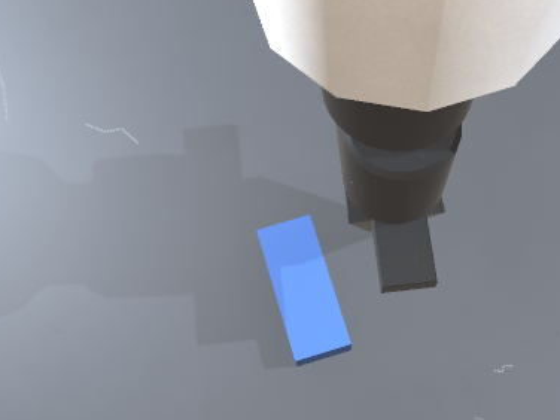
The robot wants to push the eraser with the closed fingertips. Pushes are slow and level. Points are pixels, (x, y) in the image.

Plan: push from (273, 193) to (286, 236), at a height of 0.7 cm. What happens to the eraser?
It slides along with almost no turn.

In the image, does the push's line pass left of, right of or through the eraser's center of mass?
Through it

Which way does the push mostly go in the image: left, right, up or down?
down
